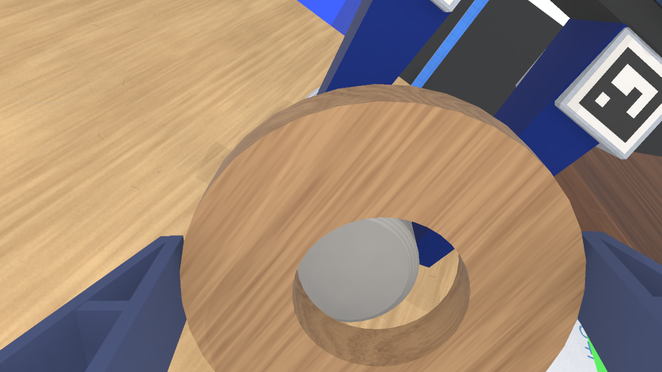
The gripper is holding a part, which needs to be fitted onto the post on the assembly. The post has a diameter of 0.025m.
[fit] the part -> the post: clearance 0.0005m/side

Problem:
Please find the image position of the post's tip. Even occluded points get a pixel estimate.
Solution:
[349, 270]
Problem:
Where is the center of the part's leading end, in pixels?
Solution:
[377, 263]
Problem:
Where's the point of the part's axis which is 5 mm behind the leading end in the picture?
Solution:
[379, 280]
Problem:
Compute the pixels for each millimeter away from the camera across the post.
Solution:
4.9
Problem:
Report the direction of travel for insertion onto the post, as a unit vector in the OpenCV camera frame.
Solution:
[0.02, -0.40, 0.91]
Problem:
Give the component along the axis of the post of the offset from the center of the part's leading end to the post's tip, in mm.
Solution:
6.3
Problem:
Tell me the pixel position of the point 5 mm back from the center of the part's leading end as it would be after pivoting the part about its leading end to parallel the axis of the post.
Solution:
[379, 280]
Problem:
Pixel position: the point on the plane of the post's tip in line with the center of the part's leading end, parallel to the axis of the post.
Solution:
[375, 243]
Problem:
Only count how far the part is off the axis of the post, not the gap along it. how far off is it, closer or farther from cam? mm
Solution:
closer, 5.1 mm
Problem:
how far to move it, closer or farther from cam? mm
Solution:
farther, 5.1 mm
